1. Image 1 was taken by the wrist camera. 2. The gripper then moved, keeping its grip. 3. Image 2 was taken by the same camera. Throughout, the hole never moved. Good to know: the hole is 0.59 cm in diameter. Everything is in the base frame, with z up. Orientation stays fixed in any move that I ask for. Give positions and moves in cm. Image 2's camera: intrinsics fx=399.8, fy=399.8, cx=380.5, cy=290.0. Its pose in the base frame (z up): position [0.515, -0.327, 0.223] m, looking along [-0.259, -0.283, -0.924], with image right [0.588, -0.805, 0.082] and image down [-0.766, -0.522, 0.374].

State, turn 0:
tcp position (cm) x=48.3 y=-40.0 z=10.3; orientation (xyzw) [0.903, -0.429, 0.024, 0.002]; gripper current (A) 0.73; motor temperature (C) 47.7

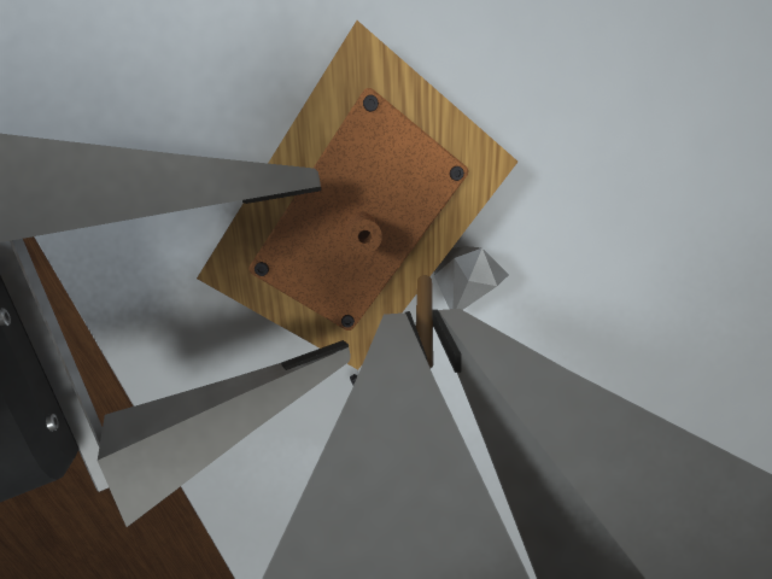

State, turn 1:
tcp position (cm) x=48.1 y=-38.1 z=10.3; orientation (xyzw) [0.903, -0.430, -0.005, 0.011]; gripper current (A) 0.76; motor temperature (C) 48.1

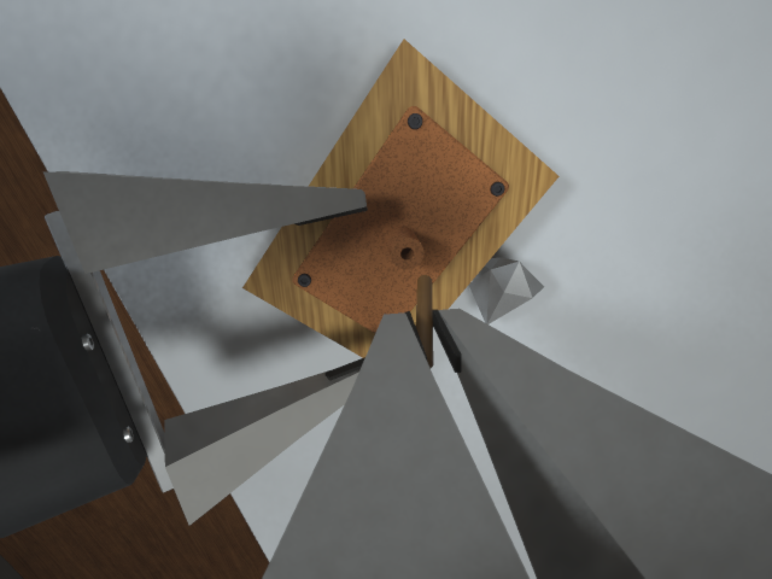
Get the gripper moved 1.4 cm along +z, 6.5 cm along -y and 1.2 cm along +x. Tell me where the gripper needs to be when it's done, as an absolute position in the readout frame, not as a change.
x=49.3 y=-44.6 z=11.7
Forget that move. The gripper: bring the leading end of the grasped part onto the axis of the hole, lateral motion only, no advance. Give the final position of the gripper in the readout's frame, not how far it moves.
x=48.2 y=-37.7 z=10.3
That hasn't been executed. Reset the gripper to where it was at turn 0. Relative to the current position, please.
x=0.2 y=-1.9 z=0.0
